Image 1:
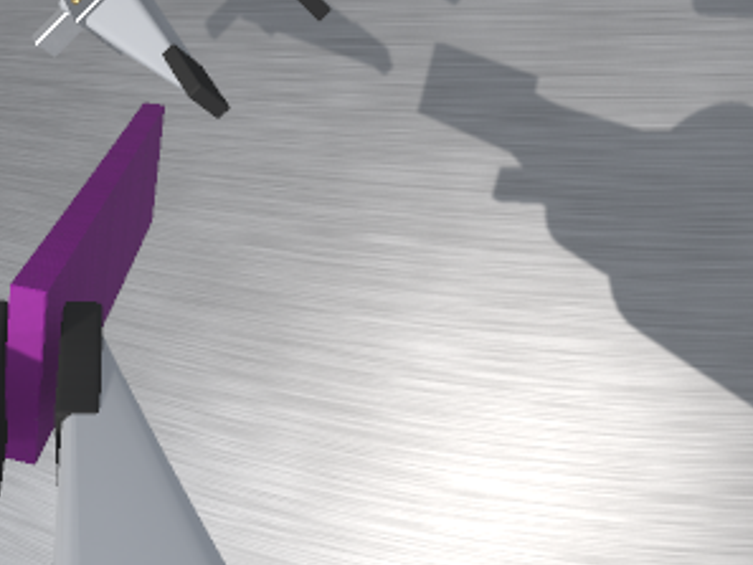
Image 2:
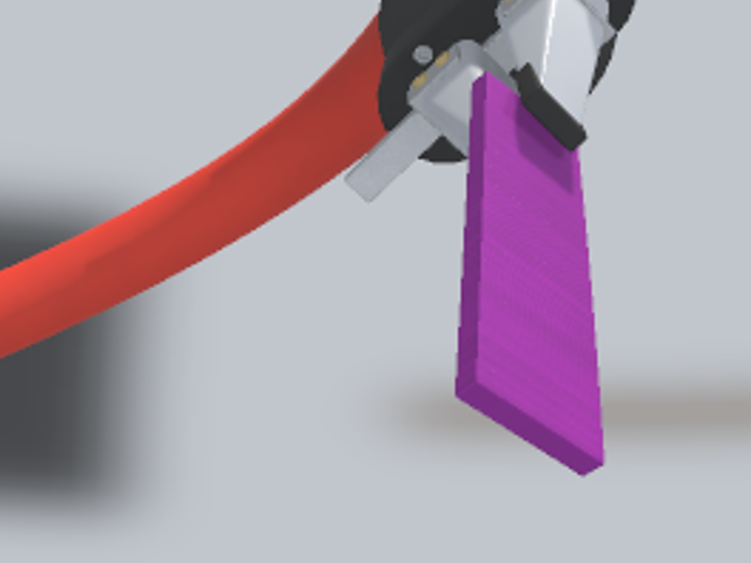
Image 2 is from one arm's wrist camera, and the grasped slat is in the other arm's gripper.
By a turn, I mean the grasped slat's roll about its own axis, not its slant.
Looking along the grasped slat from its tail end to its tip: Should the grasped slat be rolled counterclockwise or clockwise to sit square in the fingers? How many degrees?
counterclockwise, 5.1°
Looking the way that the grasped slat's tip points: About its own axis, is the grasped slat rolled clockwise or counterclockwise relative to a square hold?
clockwise
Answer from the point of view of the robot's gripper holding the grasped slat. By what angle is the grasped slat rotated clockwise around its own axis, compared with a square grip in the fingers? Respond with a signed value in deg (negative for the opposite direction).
5.1
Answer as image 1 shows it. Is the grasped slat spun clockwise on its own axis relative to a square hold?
yes
